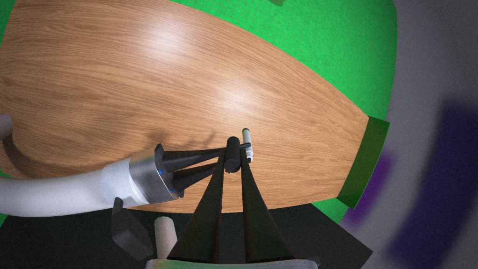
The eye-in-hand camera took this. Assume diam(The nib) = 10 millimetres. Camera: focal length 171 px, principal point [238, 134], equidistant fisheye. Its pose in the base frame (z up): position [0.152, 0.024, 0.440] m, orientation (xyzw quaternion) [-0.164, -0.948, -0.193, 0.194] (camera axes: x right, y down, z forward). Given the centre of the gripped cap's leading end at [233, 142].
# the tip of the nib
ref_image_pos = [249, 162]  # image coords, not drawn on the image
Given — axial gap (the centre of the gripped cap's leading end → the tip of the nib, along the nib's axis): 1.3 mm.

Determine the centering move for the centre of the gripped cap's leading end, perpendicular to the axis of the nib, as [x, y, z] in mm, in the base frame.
[-10.9, 32.8, 5.1]
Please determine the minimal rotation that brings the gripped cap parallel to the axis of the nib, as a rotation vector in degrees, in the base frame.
[-3, 1, 2]
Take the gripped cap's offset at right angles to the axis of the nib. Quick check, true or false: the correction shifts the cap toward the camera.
False
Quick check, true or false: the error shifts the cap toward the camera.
True
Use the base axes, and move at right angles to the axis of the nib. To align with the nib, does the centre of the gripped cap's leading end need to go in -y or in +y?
+y
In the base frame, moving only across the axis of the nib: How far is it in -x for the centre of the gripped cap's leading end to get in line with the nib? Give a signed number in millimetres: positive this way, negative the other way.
+10.9
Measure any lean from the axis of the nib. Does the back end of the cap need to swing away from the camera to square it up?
Yes
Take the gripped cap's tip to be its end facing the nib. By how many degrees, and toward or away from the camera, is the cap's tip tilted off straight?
4 degrees, away from the camera.
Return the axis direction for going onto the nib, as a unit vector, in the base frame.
[-0.43, 0.00, -0.90]
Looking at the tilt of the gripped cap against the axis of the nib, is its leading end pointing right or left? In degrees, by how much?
0°
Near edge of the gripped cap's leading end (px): [232, 136]
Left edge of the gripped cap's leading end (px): [226, 142]
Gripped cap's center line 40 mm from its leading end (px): [232, 160]
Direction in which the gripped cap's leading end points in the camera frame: [-0.01, -0.38, 0.93]
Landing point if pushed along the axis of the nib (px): [233, 141]
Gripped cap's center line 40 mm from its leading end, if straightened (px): [232, 162]
